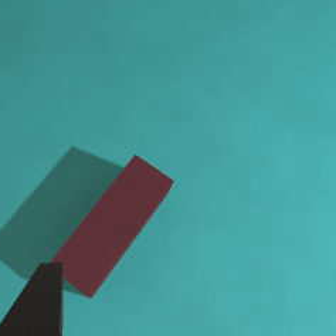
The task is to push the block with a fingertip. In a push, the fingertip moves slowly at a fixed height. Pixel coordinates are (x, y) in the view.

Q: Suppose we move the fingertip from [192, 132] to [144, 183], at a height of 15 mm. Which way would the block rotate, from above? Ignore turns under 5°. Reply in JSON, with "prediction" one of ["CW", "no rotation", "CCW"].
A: {"prediction": "no rotation"}
